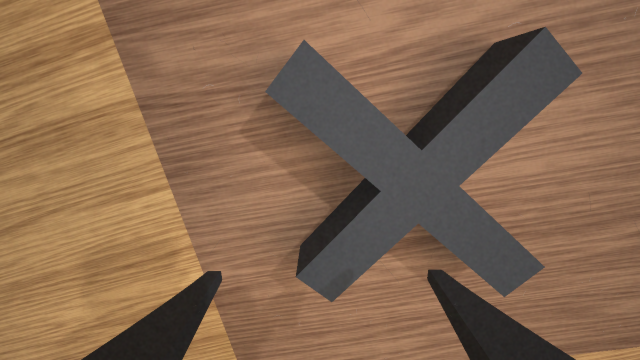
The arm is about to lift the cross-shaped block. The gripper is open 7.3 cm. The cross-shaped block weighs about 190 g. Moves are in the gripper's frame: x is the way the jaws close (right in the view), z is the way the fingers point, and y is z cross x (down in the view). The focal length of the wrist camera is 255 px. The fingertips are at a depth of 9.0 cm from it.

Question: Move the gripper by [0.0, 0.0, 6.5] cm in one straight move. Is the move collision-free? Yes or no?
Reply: No
